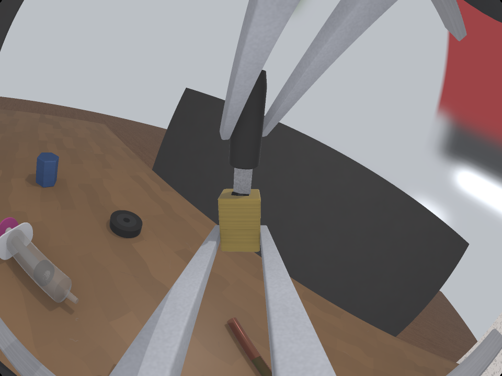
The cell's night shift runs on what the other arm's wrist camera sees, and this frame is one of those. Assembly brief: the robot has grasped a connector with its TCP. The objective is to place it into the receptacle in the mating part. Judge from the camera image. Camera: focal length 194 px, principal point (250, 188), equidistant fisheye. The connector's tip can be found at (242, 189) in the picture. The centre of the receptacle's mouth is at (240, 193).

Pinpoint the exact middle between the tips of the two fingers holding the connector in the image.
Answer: (243, 134)

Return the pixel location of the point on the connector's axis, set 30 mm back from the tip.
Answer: (247, 120)

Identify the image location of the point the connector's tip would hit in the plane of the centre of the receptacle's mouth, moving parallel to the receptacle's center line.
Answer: (242, 192)

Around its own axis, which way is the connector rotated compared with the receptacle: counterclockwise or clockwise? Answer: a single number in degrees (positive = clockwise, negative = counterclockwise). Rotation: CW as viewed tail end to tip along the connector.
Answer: 0

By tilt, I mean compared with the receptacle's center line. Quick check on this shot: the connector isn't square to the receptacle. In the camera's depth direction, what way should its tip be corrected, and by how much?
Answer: Toward the camera, 15°

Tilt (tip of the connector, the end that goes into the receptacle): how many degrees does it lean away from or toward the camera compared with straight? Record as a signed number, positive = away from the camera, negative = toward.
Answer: 15°

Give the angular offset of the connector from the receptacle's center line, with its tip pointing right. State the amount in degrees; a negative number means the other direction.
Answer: -4

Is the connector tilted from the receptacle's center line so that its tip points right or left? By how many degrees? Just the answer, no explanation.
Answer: left, 4°
